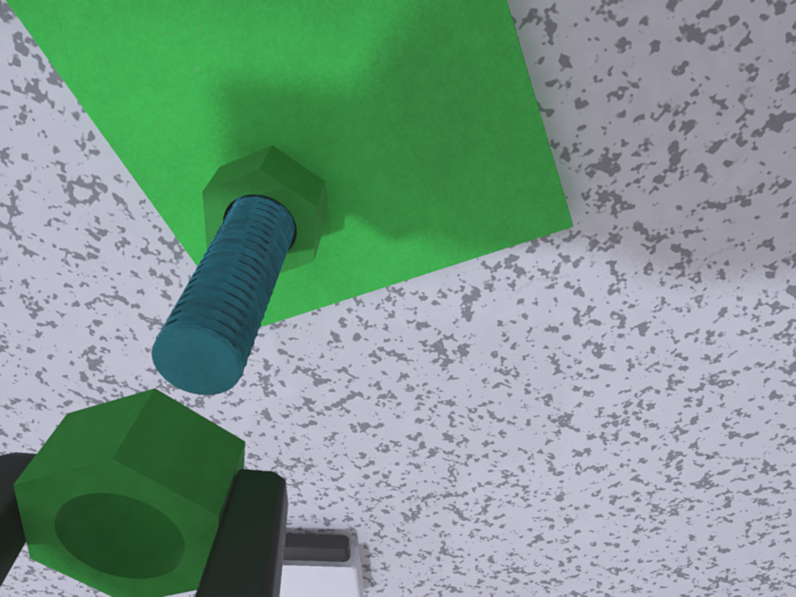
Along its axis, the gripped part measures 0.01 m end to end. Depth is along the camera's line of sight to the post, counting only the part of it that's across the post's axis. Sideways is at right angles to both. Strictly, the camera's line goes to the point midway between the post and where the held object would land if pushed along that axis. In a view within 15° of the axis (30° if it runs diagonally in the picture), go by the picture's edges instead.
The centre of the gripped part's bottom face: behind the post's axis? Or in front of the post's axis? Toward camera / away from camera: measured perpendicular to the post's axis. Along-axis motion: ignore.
behind
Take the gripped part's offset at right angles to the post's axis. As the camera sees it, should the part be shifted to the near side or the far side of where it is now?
the near side
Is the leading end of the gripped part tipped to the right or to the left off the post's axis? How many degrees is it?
2° right
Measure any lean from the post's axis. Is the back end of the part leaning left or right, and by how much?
Left, 2°
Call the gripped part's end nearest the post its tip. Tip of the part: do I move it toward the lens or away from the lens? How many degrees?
Toward the lens, 5°
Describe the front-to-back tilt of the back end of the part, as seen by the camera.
Leaning toward the camera
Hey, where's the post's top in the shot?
(196, 364)
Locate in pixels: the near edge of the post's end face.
(209, 334)
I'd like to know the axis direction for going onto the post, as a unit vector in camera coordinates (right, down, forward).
[0.06, -0.59, 0.81]
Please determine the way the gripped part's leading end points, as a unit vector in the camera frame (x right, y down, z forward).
[0.05, -0.51, 0.86]
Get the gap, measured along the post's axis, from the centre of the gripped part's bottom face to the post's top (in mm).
12.9
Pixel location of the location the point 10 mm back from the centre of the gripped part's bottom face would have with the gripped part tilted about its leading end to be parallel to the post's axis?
(123, 542)
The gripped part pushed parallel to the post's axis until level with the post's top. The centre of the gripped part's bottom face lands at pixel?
(195, 381)
